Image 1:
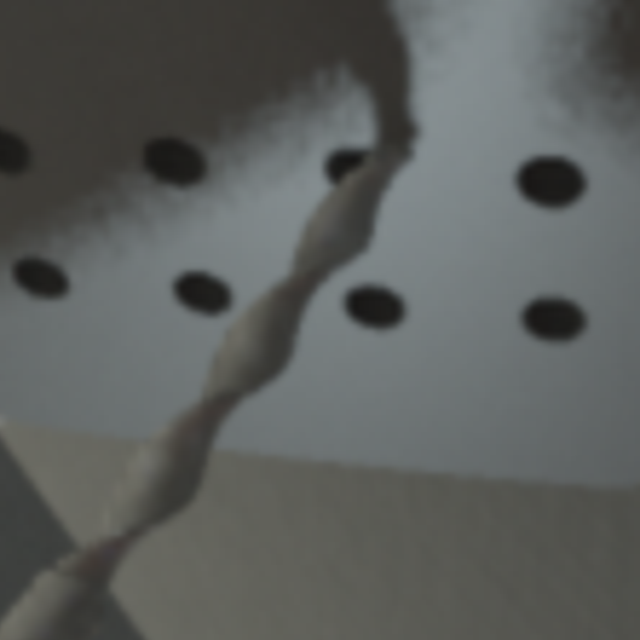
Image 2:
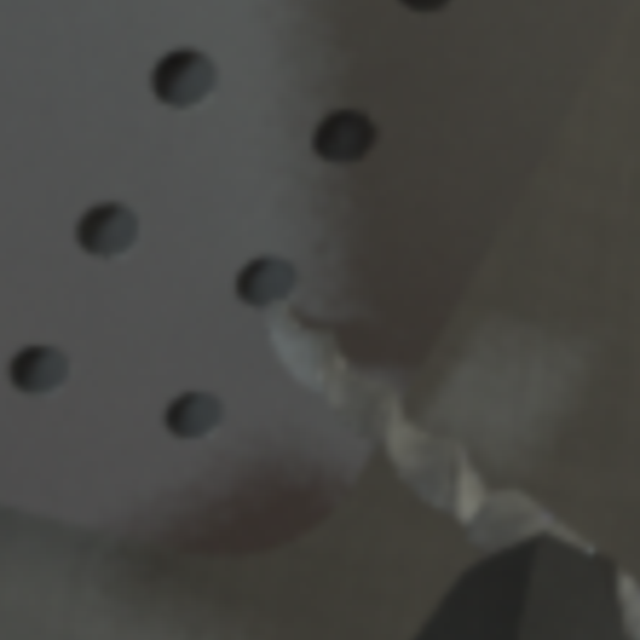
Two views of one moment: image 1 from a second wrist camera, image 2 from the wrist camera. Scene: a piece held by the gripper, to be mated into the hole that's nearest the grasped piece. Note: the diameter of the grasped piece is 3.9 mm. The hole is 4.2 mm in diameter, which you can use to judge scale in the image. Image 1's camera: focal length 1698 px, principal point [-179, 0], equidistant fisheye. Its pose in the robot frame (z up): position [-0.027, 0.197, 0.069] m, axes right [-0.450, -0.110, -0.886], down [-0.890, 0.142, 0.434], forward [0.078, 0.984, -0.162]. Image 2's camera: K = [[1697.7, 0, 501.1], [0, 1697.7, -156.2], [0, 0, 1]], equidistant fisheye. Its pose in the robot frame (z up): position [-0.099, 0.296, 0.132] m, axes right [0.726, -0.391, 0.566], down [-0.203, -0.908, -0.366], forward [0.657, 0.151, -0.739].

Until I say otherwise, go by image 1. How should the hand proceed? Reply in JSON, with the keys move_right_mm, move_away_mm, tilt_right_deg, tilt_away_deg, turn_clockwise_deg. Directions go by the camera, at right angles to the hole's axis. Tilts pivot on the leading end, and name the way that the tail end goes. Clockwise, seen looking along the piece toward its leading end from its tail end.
{"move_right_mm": -1.7, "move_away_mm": 2.7, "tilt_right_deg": 15, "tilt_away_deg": -5, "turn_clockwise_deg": 0}
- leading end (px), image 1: [391, 156]
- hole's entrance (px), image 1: [357, 173]
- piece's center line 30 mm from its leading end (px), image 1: [120, 534]
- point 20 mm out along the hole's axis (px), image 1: [281, 427]
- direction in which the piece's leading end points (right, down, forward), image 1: [0.63, -0.58, 0.52]
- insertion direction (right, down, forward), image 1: [0.41, -0.60, 0.68]
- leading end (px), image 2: [279, 323]
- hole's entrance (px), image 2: [266, 283]
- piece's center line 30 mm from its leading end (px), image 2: [467, 492]
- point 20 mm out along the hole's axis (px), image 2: [342, 458]
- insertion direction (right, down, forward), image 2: [-0.34, -0.30, 0.89]
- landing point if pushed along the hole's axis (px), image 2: [277, 318]
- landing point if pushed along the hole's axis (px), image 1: [392, 149]
